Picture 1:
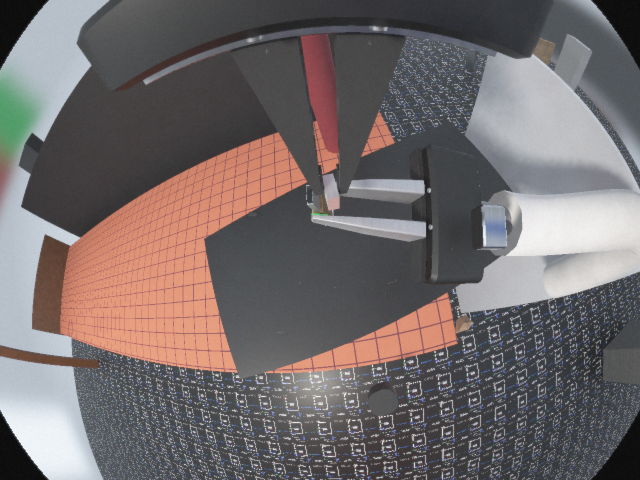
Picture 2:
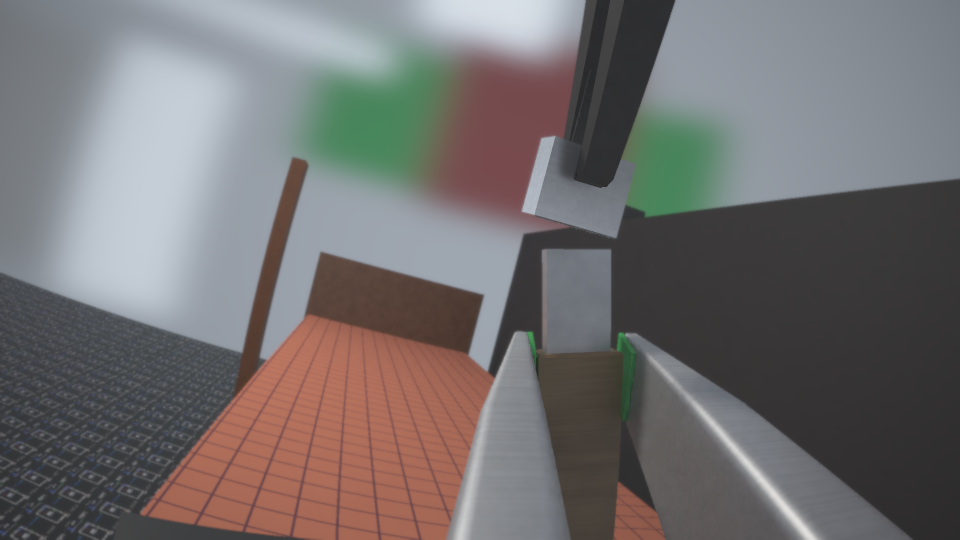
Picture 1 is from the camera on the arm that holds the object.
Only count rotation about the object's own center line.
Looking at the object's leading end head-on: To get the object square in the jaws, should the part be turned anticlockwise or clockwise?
Anticlockwise
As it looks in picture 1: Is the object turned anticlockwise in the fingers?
Yes
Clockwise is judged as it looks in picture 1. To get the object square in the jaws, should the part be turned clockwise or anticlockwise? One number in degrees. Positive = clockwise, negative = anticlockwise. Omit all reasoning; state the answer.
+9
